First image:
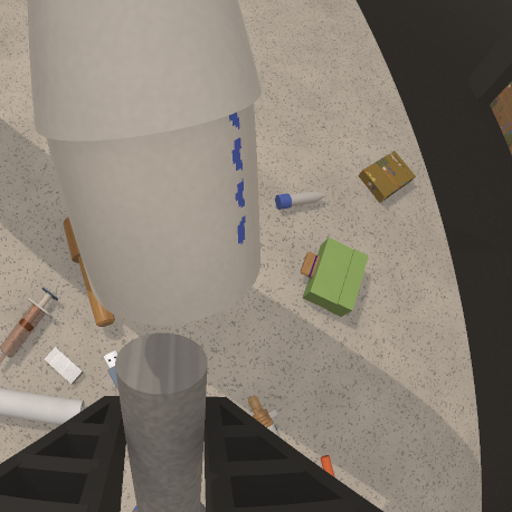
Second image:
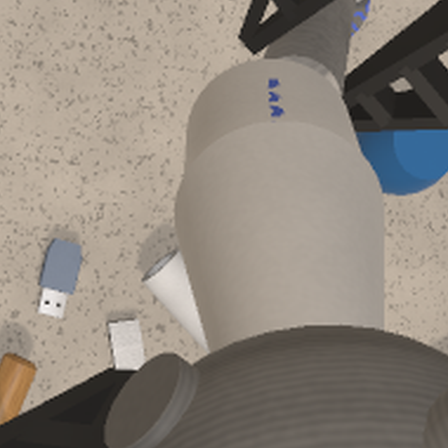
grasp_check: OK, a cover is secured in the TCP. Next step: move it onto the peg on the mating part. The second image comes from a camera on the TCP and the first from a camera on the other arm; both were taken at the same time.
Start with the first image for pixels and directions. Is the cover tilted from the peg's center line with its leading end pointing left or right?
right
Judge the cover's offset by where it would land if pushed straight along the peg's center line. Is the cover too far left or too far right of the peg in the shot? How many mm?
Right, 2.1 mm
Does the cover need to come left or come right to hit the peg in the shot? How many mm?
Left, 2.1 mm
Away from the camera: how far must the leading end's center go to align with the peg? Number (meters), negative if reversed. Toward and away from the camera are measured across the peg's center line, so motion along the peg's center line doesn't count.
-0.0007
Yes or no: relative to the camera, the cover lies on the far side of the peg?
Yes
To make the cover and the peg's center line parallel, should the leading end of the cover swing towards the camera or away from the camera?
towards
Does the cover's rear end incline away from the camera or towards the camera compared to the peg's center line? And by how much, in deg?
towards, 7°
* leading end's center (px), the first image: (174, 266)
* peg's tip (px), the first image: (161, 361)
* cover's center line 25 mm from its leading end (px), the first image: (140, 65)
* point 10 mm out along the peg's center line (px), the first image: (158, 304)
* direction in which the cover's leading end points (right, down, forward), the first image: [0.12, 0.79, 0.60]
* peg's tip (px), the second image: (295, 98)
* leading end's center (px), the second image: (269, 135)
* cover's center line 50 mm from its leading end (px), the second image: (304, 388)
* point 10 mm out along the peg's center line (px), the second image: (288, 126)
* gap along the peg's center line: 0.0153 m
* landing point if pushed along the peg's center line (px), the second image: (282, 91)
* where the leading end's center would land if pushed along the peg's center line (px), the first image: (175, 357)
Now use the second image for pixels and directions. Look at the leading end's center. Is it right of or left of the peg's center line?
left
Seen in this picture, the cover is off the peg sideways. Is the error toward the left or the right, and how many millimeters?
Toward the left, 2.2 mm
